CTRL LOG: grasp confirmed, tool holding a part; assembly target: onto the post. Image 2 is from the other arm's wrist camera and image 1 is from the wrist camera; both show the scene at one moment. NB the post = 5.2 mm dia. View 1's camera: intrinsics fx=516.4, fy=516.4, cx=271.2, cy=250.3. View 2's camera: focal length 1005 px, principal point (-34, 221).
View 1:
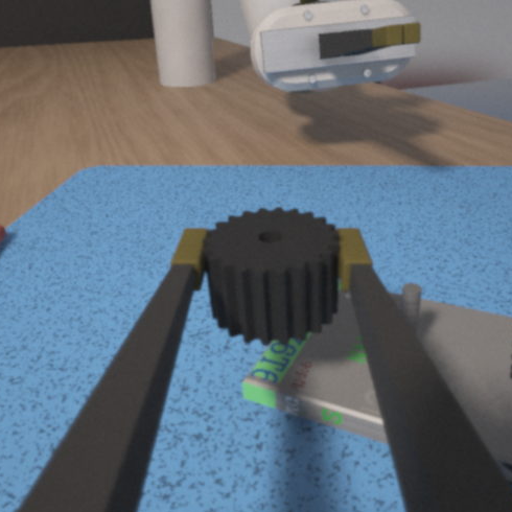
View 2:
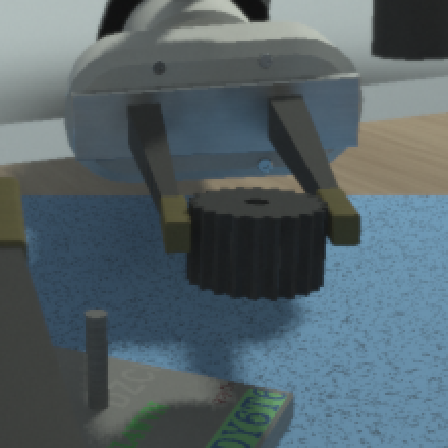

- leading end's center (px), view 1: (274, 304)
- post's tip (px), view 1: (412, 287)
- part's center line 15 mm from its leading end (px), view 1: (271, 253)
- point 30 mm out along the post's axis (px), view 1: (424, 185)
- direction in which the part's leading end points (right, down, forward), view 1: [0.05, 0.86, 0.50]
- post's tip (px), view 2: (95, 313)
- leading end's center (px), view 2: (253, 279)
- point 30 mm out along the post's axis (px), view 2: (92, 191)
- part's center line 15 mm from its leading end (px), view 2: (256, 219)
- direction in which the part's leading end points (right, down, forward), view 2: [0.03, 0.97, 0.25]
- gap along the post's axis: 3.5 mm
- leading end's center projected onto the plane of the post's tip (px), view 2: (253, 293)
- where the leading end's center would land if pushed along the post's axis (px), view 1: (275, 315)

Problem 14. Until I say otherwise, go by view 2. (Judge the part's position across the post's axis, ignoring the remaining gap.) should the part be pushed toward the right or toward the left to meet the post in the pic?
toward the left

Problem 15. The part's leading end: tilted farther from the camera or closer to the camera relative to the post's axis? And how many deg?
closer, 3 degrees

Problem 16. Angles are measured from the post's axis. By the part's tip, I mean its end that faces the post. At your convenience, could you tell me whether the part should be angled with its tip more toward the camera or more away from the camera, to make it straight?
Away

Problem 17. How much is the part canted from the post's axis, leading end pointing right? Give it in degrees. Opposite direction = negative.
-1

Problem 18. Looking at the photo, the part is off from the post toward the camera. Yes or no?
No

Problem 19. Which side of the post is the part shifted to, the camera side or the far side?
The far side, 14.5 mm.

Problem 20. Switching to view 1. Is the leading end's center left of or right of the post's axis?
left

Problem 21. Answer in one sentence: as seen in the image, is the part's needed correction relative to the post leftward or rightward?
Its needed correction is rightward.
